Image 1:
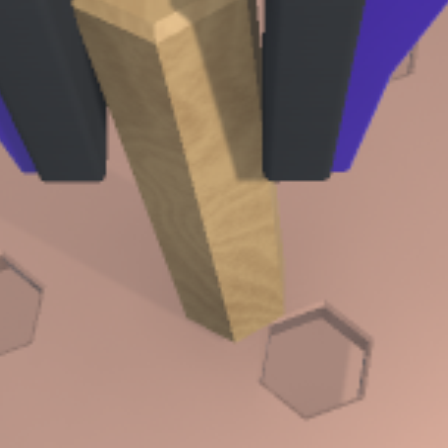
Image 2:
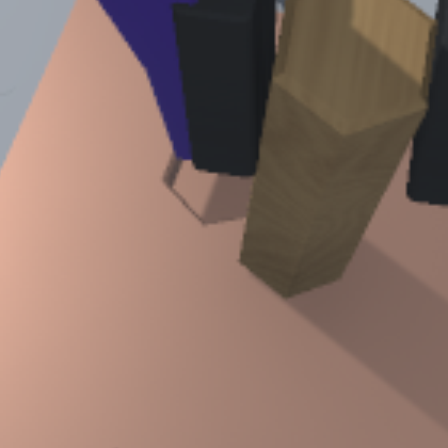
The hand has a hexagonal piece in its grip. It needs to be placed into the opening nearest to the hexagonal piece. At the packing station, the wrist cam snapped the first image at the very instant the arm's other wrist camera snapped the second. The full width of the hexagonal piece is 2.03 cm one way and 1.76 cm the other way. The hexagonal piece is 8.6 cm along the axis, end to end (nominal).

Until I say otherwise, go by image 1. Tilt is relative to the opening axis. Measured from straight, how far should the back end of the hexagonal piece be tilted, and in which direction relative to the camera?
4°, toward the camera
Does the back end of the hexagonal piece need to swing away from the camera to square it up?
No
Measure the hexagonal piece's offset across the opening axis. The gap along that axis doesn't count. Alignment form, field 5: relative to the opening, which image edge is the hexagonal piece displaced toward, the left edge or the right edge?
Left edge
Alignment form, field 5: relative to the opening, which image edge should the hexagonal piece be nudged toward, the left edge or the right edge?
Right edge
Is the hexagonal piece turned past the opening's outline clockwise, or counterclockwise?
counterclockwise
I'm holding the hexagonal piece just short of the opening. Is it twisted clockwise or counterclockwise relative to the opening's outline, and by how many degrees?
Counterclockwise, 10 degrees.
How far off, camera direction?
11.5 mm too far from the camera.
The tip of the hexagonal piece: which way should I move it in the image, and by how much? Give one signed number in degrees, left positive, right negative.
4°
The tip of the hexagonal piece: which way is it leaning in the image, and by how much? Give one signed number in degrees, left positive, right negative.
-4°
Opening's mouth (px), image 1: (315, 359)
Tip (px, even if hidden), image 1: (236, 292)
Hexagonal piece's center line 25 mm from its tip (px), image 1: (221, 229)
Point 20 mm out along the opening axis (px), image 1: (321, 327)
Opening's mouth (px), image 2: (224, 169)
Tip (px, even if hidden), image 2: (293, 244)
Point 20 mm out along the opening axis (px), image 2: (222, 121)
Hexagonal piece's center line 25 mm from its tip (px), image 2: (307, 203)
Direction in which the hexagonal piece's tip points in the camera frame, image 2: [-0.09, 0.25, 0.96]
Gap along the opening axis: 1.0 mm
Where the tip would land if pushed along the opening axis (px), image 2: (293, 245)
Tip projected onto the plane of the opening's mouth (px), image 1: (236, 294)
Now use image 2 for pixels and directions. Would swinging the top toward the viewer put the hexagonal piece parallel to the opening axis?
No
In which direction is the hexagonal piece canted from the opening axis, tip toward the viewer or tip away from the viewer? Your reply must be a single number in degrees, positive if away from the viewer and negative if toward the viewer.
5
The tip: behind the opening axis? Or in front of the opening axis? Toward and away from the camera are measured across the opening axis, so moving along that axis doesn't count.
In front
